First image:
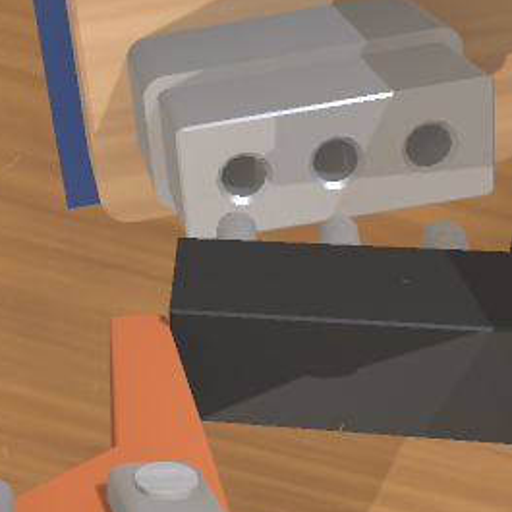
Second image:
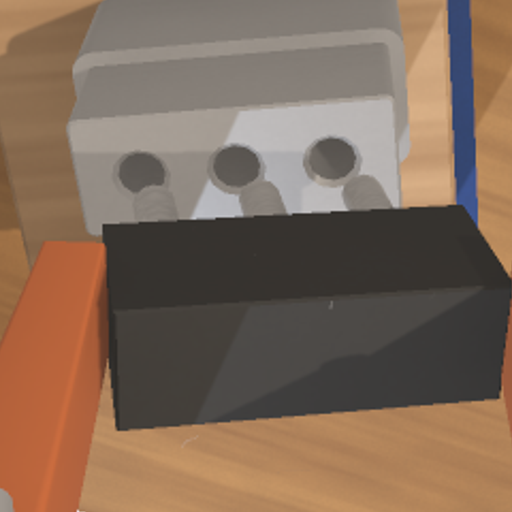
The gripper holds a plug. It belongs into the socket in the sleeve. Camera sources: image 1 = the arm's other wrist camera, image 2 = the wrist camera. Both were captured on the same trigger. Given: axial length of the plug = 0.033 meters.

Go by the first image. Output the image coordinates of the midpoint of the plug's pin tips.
(337, 232)

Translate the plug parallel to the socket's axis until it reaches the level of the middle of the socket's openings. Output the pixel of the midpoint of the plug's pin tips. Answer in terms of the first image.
(309, 190)

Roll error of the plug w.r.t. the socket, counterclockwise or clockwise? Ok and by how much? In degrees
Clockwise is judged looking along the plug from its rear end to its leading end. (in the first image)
clockwise, 8 degrees

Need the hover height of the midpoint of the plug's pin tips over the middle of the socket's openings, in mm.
13.9 mm

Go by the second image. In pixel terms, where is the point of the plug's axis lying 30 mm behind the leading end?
(310, 341)

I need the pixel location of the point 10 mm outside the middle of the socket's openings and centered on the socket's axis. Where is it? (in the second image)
(231, 208)

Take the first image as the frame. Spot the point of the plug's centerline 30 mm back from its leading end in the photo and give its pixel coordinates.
(356, 363)

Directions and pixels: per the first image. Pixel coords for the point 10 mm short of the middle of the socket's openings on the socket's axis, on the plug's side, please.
(359, 191)

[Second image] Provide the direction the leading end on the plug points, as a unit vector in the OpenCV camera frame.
[-0.19, -0.45, 0.88]

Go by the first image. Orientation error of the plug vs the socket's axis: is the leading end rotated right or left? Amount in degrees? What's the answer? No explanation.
right, 11 degrees

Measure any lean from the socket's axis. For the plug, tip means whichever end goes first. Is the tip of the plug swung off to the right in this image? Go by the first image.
Yes.

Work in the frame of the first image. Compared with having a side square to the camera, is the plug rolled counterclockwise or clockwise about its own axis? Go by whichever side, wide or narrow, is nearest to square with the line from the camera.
clockwise

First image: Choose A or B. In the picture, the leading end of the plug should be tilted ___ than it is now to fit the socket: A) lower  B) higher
A

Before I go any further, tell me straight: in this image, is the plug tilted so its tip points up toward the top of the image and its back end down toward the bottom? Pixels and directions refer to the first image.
Yes

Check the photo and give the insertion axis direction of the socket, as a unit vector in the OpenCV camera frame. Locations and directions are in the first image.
[0.02, -0.42, 0.91]

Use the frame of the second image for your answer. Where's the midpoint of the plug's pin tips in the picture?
(259, 198)

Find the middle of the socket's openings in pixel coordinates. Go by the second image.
(236, 169)

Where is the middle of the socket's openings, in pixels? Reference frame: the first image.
(336, 163)

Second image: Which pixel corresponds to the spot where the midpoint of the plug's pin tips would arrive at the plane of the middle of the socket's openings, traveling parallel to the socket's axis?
(264, 143)

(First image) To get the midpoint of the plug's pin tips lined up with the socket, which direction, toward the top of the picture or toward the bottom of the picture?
up

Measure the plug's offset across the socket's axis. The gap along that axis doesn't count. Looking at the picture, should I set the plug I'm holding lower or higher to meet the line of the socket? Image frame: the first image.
higher

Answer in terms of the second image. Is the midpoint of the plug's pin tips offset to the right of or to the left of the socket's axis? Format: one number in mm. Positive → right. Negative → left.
3.1

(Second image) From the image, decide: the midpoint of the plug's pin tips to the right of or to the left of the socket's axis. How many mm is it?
right, 3.1 mm
